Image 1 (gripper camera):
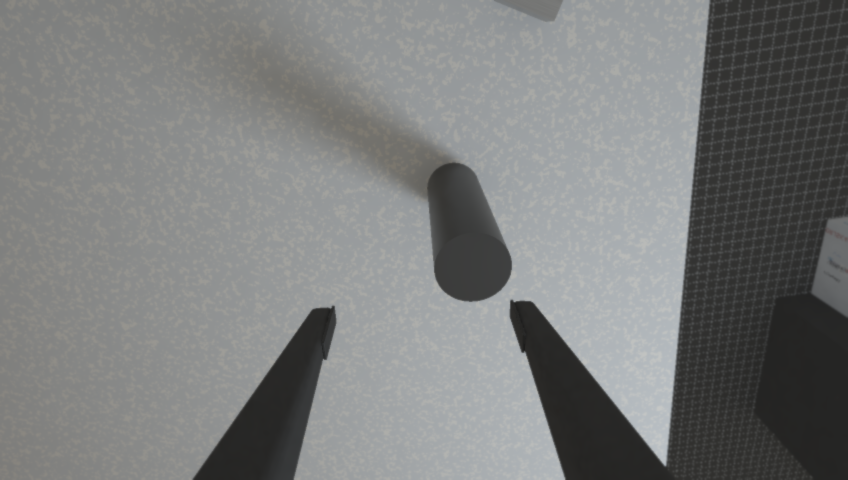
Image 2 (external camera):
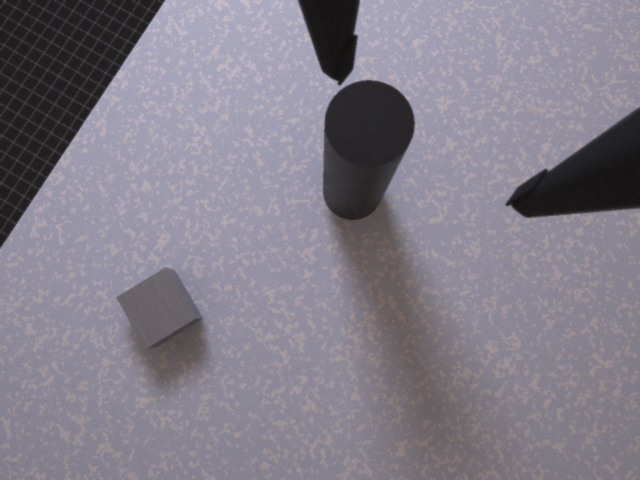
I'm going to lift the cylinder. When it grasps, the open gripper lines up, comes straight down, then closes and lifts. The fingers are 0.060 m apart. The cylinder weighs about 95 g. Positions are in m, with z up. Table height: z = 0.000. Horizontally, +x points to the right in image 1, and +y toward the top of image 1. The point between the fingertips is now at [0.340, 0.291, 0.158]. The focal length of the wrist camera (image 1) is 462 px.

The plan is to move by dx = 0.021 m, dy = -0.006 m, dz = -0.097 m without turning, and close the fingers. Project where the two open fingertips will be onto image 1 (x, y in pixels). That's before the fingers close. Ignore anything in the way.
[403, 221] and [513, 218]

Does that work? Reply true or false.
true

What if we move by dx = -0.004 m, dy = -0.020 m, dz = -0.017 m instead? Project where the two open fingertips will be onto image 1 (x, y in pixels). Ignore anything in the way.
[337, 331] and [488, 326]

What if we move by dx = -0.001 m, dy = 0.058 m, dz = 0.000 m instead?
[316, 146] and [521, 140]

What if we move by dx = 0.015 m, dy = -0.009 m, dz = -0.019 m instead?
[384, 305] and [536, 300]

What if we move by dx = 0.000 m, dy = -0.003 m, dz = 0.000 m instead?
[336, 320] and [509, 314]

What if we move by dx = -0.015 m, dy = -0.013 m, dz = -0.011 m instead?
[303, 328] and [462, 322]

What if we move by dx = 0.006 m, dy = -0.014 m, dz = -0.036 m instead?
[366, 294] and [506, 290]

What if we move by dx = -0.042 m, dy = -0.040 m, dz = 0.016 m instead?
[216, 436] and [388, 430]

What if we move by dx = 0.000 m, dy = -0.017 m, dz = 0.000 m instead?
[339, 353] and [506, 347]
